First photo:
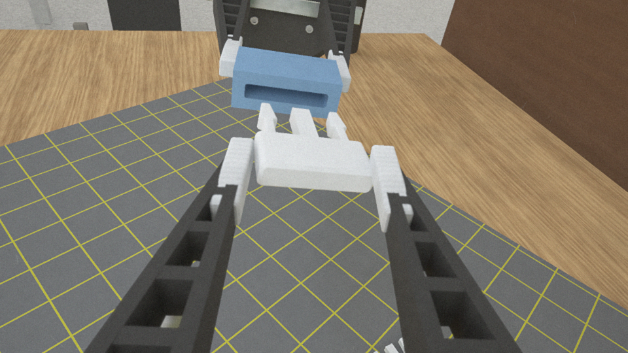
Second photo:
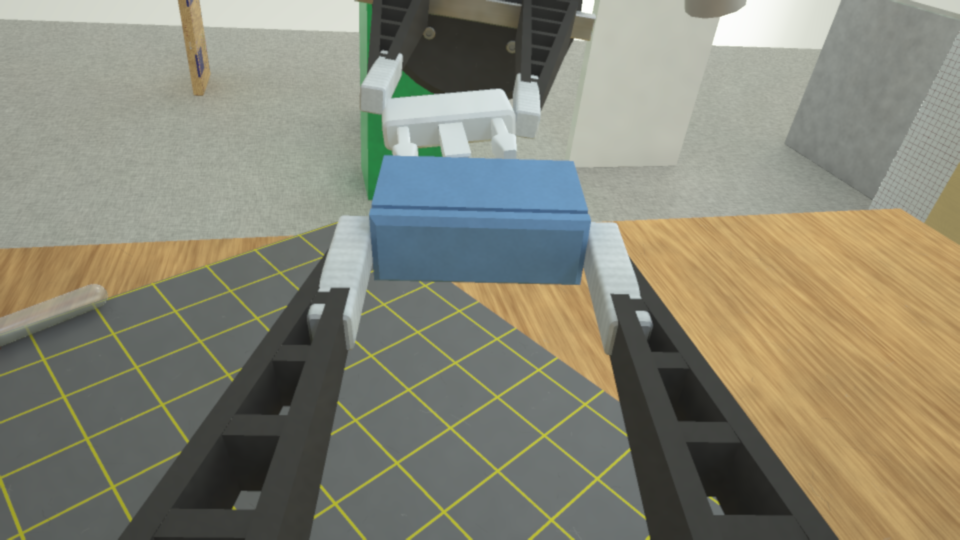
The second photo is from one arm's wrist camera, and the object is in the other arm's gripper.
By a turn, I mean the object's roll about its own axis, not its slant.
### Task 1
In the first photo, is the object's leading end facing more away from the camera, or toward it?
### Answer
away

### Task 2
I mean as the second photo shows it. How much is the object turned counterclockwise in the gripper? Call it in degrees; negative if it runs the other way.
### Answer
10.8

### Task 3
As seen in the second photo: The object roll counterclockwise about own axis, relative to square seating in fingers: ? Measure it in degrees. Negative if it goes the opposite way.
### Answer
10.8

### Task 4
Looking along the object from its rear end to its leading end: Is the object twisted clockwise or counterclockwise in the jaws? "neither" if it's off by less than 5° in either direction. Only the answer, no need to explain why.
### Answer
clockwise

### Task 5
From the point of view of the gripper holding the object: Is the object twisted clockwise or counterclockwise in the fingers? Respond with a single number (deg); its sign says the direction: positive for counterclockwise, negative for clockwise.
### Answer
-10.8
